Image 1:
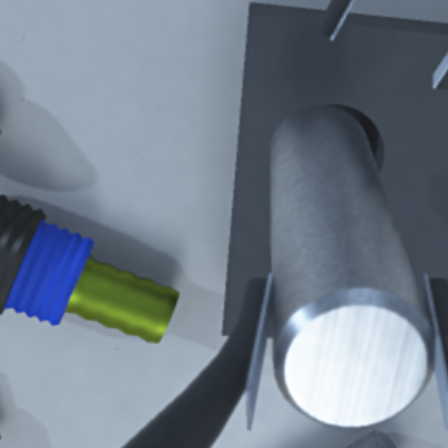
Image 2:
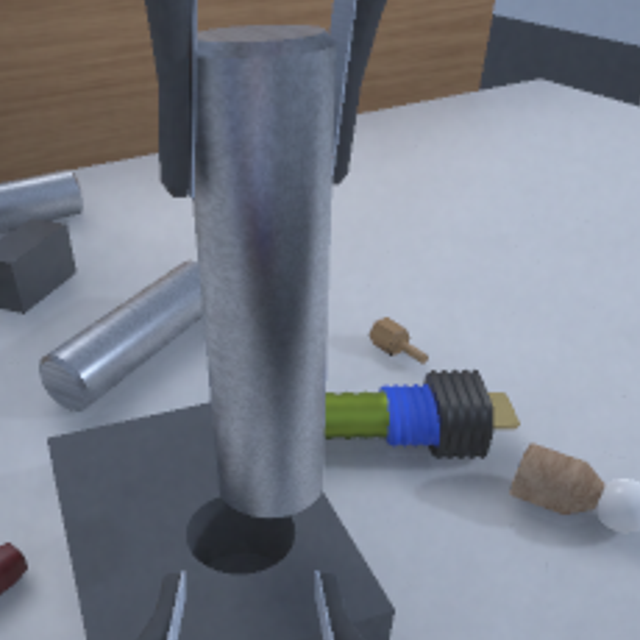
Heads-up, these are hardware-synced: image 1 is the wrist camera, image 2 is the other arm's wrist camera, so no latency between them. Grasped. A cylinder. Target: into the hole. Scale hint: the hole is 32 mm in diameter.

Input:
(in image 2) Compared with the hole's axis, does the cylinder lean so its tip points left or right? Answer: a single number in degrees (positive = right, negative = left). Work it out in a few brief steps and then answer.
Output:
Tip at (270,488)
50 mm back along its center line: (265,313)
If it were straight, that would be at (270,321)
The difference has a component of 4.7 px left
At about 4.59 px/mm, that's 4.7 / 4.59 = 1.0 mm
Its back end leans asin(1.0 / 50) = 1° that way, so its tip points right
Answer: +1
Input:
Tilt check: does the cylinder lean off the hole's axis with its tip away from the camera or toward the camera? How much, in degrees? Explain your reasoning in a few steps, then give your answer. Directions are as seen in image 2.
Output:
If it were straight, the cylinder would be seen about 46° from end-on
It's seen about 50° from end-on
Its back end leans 50 - 46 = 4° away from the camera, so its tip points toward the camera
Answer: Toward, 4°
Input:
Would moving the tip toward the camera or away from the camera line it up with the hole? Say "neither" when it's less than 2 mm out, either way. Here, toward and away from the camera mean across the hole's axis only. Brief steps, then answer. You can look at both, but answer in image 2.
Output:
Image 2: tip at (270,488), hole at (240,531)
Image 1: tip at (319,149), hole at (332,155)
Let g be the gap along the axis, d the offset away from image 2's camera, and s the offset to the right in image 2
s ≈ 8.6 mm
In image 2 it looks 10.9 mm out along the axis: 0.68 g + 0.73 d - 0.02 s = 10.9
In image 1 it looks -3.2 mm across the axis (right is positive): -0.66 d - 0.75 s = -3.2
Solving: g = 21.6 mm, d = -4.9 mm
Answer: Away
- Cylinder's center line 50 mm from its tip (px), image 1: (332,228)
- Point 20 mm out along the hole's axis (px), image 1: (339,175)
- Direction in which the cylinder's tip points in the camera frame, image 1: [-0.09, -0.36, 0.93]
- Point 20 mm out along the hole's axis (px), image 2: (238,481)
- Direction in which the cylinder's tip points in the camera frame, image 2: [0.04, 0.78, 0.62]
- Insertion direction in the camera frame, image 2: [0.02, 0.74, 0.68]
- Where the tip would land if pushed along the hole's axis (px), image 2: (270,543)
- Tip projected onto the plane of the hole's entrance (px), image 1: (314,130)
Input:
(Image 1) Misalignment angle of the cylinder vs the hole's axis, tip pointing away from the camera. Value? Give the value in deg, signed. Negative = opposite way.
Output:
-4
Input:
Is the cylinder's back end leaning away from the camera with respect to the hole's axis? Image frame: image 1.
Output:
Yes
